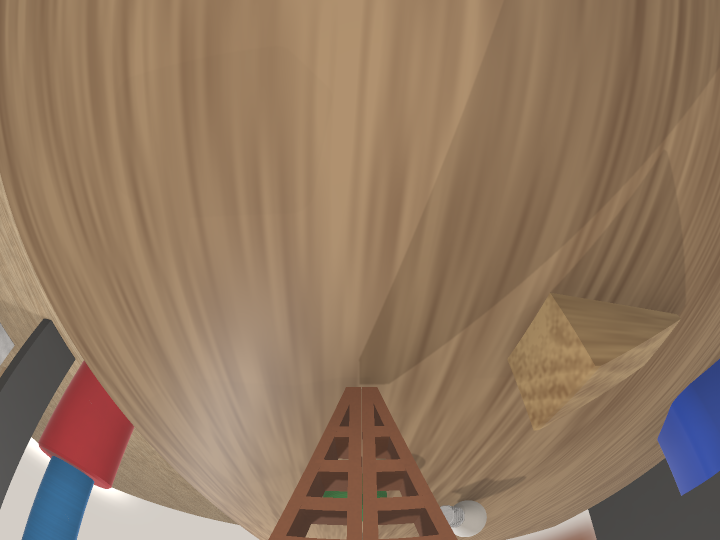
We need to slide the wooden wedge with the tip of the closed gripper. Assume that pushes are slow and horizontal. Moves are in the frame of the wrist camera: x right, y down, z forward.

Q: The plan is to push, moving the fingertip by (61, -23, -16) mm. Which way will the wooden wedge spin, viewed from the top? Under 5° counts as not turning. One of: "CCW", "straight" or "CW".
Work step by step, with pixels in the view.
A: The push goes from (361, 398) to (563, 331).
In the view, it goes mostly right.
The center of mass is at (602, 353). Projected to the push's height, it's at (596, 344).
The push's line passes above the center of mass.
Pushing right, above the center of mass, turns it clockwise.
Answer: CW

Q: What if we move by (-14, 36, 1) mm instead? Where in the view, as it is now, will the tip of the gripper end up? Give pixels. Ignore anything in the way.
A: (324, 483)
